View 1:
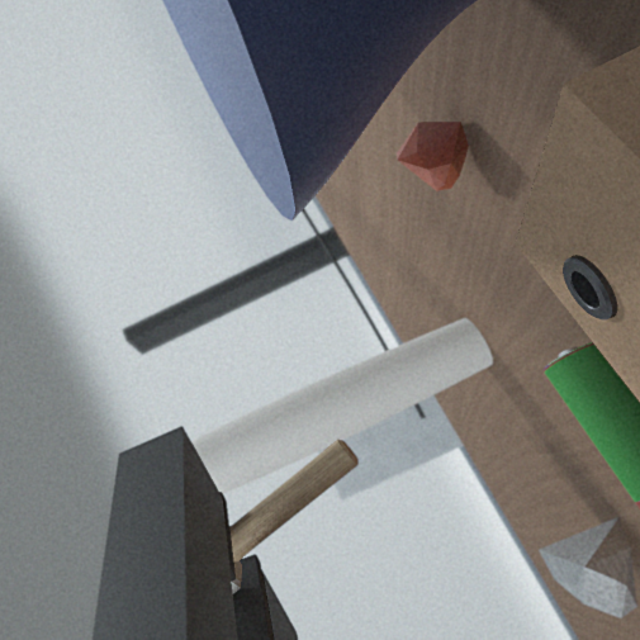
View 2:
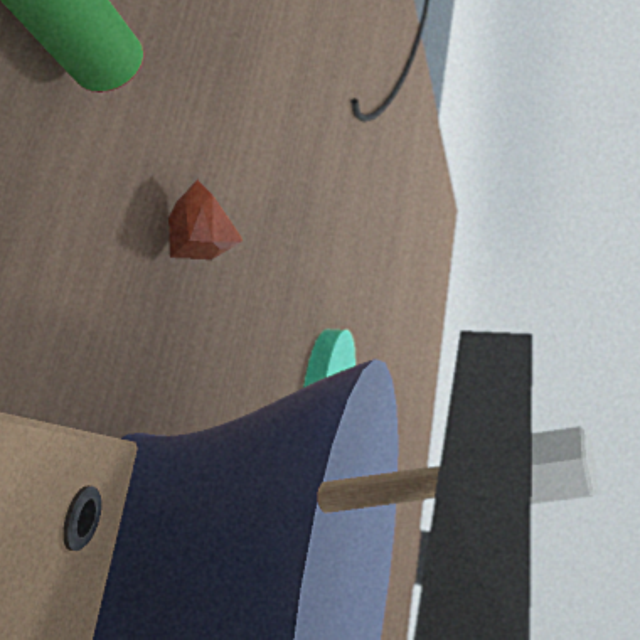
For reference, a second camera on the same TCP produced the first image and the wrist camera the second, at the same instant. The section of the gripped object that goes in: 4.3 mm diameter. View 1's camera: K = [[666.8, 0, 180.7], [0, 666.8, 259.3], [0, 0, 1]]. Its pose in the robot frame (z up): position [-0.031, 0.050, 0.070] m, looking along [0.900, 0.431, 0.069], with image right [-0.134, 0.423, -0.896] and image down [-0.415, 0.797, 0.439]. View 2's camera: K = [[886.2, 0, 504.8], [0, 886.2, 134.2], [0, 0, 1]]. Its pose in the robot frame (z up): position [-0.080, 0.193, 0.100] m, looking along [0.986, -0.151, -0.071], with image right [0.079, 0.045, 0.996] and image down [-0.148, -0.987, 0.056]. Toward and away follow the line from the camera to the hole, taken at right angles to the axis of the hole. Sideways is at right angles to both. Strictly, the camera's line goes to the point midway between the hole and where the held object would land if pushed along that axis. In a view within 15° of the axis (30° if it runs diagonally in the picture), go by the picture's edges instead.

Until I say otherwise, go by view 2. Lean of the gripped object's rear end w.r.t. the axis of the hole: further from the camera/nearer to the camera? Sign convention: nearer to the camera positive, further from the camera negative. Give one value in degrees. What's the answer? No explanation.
12
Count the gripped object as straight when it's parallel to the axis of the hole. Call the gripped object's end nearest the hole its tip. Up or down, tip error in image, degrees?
Down 11°
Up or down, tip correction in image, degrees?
Up 11°
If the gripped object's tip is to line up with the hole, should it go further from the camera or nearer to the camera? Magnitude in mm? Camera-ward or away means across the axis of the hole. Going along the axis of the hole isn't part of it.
further, 5 mm
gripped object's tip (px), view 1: (350, 450)
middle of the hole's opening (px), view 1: (583, 290)
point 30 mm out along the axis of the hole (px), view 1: (373, 387)
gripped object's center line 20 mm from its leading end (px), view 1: (241, 538)
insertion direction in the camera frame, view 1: [0.90, -0.44, -0.07]
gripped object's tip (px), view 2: (322, 497)
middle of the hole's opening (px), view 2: (87, 518)
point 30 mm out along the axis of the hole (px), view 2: (281, 535)
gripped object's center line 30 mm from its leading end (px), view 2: (522, 470)
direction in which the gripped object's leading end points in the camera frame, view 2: [-0.97, 0.20, 0.17]
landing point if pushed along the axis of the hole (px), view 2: (82, 476)
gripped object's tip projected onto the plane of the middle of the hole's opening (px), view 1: (598, 336)
